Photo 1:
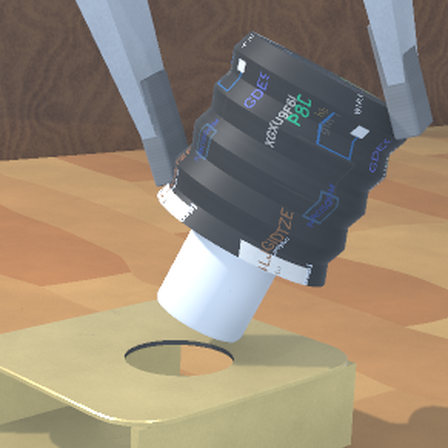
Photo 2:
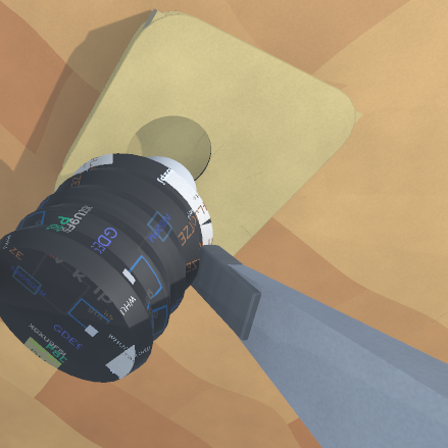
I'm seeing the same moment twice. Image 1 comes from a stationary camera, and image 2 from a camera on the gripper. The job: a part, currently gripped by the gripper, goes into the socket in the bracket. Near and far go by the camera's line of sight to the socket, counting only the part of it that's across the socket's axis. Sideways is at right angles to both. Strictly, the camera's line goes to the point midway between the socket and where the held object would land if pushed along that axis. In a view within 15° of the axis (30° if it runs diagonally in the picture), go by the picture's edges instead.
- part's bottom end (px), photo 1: (197, 318)
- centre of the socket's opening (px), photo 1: (179, 357)
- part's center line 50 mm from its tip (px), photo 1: (274, 176)
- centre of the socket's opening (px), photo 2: (167, 155)
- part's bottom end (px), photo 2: (160, 186)
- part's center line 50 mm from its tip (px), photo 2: (104, 254)
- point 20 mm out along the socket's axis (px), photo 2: (171, 172)
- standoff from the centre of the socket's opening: 9.9 mm
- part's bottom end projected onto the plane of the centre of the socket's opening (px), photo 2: (159, 178)
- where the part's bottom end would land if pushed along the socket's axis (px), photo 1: (196, 348)
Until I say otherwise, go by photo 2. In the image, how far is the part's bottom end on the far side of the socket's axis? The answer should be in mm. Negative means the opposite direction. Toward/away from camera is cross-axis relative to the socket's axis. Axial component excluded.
9.3
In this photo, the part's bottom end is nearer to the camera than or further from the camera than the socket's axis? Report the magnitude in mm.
further, 9.3 mm
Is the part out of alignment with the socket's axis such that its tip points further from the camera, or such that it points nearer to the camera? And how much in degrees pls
nearer, 2.6°
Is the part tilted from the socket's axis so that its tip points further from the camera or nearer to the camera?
nearer
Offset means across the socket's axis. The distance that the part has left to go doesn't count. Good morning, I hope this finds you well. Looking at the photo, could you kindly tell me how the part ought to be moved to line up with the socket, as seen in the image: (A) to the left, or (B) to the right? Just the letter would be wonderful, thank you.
B
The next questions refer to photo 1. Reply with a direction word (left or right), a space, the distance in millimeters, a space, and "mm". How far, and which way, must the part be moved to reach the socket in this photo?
left 5.4 mm
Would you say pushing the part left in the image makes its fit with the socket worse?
No
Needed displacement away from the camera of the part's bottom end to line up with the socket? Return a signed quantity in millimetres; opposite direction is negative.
-8.9
